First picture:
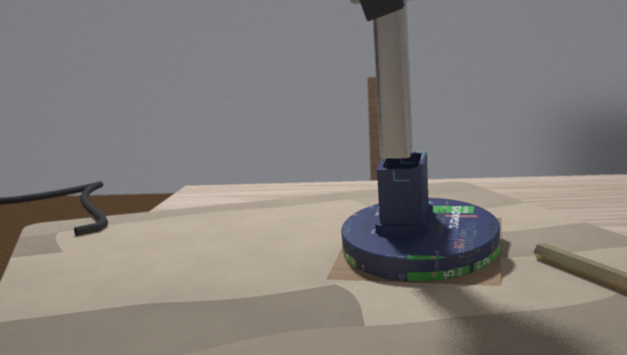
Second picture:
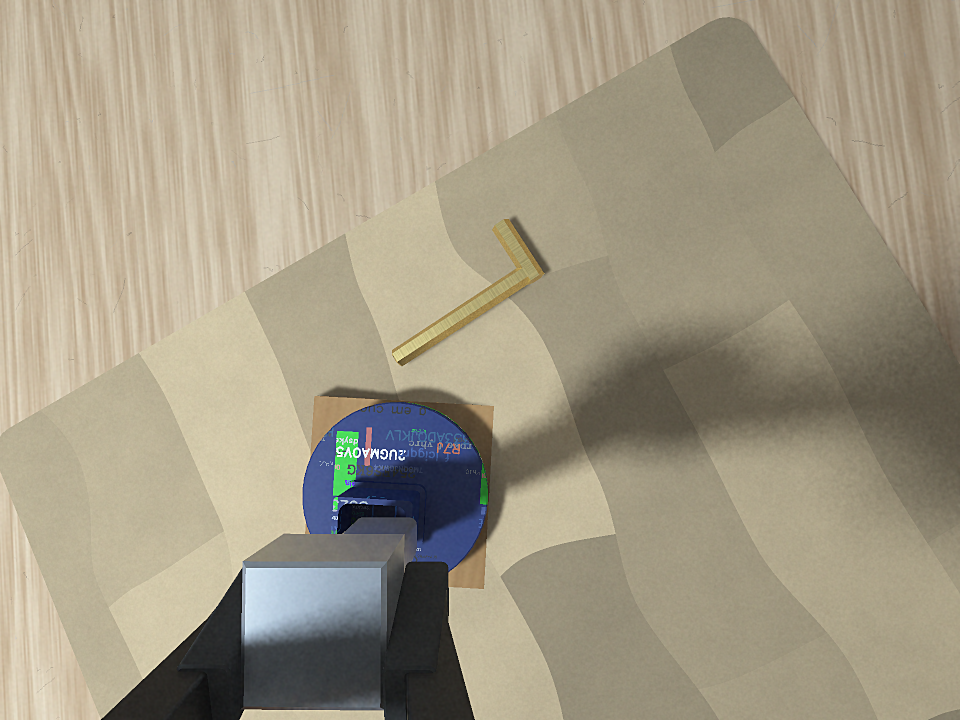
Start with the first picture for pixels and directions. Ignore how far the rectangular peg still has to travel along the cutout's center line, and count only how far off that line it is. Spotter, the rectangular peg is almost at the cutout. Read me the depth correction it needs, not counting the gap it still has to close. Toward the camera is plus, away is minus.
-6 mm

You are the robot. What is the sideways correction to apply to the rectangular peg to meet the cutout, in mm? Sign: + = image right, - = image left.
+2 mm
